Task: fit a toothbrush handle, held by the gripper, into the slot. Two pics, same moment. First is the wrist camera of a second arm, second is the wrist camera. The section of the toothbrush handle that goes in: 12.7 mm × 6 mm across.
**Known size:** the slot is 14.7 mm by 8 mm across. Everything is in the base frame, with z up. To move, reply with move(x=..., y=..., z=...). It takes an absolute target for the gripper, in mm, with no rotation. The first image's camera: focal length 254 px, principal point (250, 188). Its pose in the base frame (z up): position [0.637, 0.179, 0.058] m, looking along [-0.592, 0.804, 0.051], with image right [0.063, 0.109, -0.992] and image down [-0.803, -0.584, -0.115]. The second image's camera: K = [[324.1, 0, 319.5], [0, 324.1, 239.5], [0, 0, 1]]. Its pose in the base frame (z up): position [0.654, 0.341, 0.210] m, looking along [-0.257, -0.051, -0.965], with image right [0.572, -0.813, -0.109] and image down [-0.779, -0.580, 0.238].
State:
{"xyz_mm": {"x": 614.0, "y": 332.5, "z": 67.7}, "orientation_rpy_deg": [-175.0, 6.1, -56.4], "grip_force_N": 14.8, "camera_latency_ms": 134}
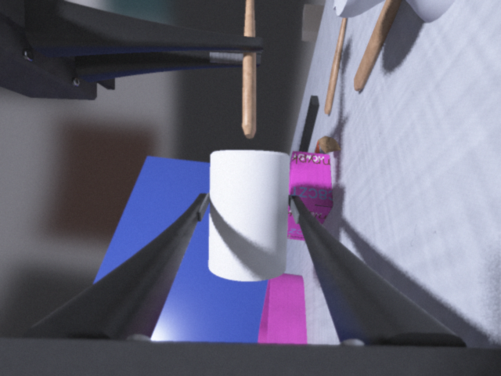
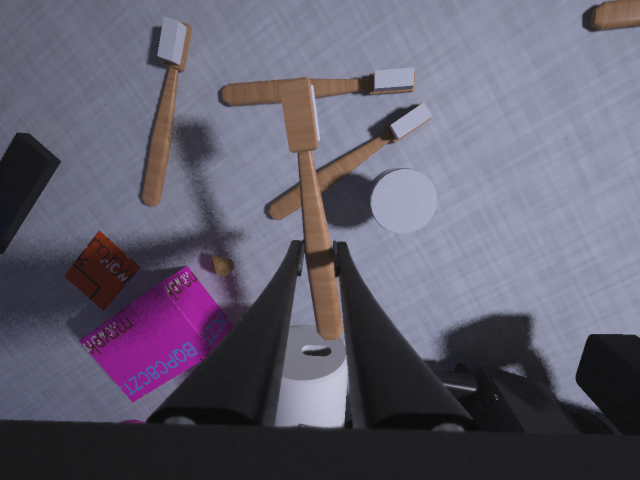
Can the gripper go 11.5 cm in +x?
move(x=729.0, y=332.5, z=67.7)
